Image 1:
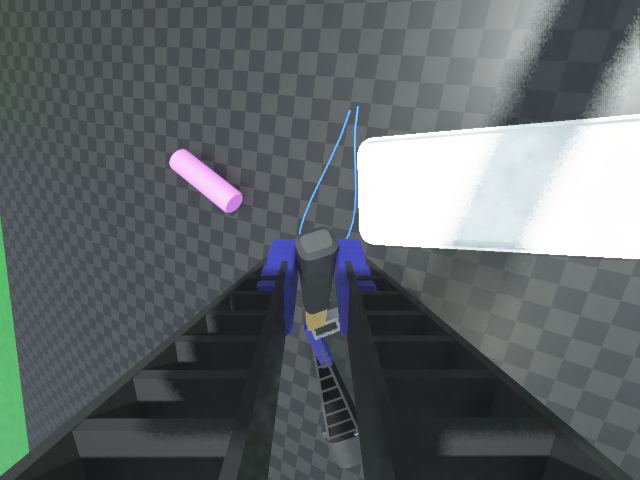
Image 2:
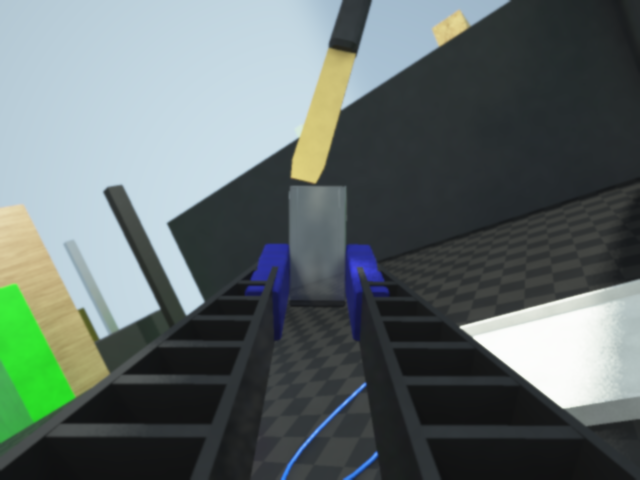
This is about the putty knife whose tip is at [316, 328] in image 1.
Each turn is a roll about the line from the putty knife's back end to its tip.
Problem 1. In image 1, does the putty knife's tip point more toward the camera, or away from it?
away

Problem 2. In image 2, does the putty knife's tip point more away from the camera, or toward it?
toward

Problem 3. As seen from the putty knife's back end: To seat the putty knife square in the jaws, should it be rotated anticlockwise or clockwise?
clockwise

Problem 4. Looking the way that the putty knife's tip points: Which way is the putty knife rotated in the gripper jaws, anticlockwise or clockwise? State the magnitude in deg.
19 deg anticlockwise

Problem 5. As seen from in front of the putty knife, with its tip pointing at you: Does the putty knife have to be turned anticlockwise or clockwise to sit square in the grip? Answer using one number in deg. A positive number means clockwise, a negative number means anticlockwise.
-19
